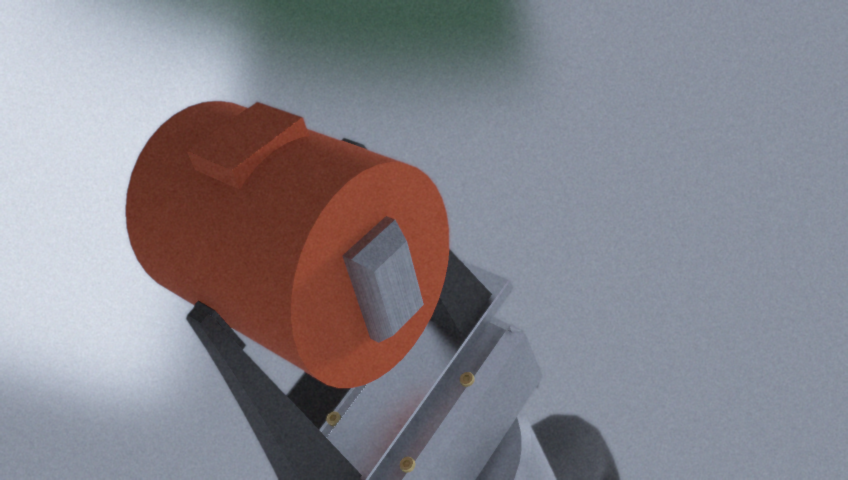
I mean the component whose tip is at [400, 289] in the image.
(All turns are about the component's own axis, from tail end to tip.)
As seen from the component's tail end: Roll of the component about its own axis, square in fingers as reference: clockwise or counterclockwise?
counterclockwise
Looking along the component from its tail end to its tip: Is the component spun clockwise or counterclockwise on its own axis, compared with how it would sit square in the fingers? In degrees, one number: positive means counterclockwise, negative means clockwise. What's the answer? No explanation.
11.7
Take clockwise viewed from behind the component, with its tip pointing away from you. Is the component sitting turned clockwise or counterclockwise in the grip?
counterclockwise
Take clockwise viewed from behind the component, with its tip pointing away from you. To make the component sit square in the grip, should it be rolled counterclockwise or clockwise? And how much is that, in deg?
clockwise, 11.7°
